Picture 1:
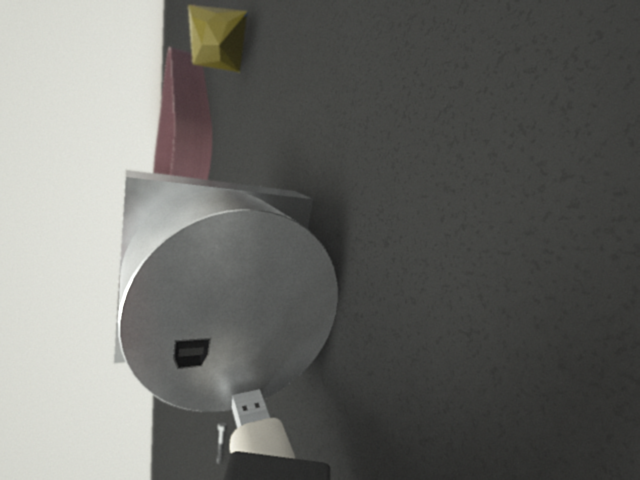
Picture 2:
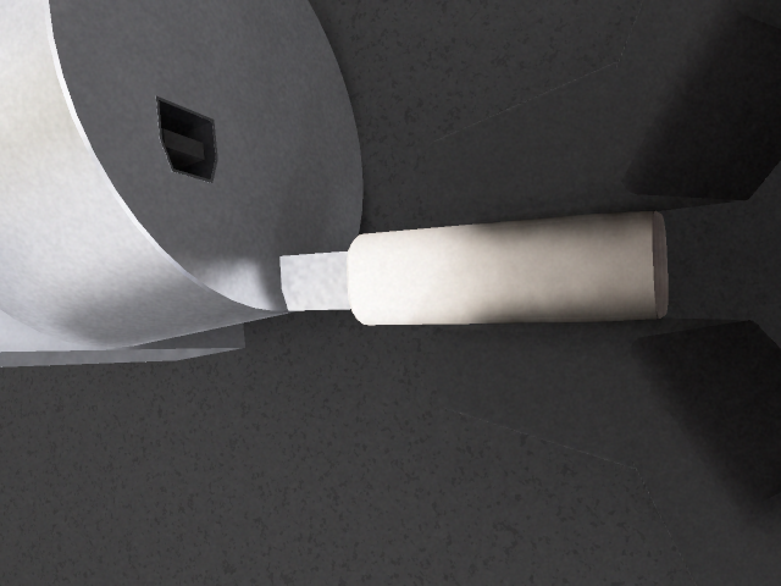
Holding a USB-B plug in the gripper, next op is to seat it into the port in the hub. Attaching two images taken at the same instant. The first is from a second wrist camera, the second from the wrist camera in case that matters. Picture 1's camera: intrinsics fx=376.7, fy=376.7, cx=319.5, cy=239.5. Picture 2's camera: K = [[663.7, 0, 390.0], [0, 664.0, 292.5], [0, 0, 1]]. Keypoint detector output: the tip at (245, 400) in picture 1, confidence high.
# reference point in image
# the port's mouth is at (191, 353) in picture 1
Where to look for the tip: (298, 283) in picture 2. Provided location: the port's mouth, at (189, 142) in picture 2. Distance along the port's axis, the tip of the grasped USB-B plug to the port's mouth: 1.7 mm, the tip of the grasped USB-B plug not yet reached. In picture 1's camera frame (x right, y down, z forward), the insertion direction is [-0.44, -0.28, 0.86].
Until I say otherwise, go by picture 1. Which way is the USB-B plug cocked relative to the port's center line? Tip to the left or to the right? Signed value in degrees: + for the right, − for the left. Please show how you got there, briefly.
Tip at (245, 400)
10 mm back along its center line: (254, 428)
If it were straight, that would be at (255, 424)
The difference has a component of 2.3 px to the left
At about 3.87 px/mm, that's 2.3 / 3.87 = 0.6 mm
Its back end leans asin(0.6 / 10) = 3° that way, so its tip points to the right
So: 3
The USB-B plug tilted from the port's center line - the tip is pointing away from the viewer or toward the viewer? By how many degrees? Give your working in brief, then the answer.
If it were straight, the USB-B plug would be seen about 42° from end-on
It's seen about 50° from end-on
Its back end leans 50 - 42 = 8° away from the viewer, so its tip points toward the viewer
So: toward, 8 degrees
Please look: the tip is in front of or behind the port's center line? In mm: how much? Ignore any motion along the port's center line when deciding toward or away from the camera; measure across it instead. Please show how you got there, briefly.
Picture 1: tip at (245, 400), port at (191, 353)
Picture 2: tip at (298, 283), port at (189, 142)
Let g be the gap along the axis, d the offset away from picture 1's camera, and s the offset to the right in picture 1
s ≈ 9.2 mm
In picture 1 it looks 18.2 mm out along the axis: 0.54 g + 0.84 d - 0.06 s = 18.2
In picture 2 it looks 5.5 mm out along the axis: 0.78 g - 0.07 d + 0.63 s = 5.5
Solving: g = 1.5 mm, d = 21.3 mm
So: behind, 21.3 mm
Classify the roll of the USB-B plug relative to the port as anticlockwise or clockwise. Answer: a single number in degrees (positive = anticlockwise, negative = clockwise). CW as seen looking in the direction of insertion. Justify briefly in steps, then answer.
Across its tip, its midline runs from (231, 403) to (258, 397)
Matched to the port, that would run from (231, 402) to (258, 399)
So it's rolled about 6° anticlockwise
So: 6
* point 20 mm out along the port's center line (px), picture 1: (204, 401)
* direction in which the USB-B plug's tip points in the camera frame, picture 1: [-0.40, -0.42, 0.81]
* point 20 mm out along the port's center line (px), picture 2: (327, 89)
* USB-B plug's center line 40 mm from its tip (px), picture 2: (596, 267)
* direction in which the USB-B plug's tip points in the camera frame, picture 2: [-0.88, 0.03, 0.47]
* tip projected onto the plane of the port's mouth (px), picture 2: (288, 285)
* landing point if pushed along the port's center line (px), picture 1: (243, 397)
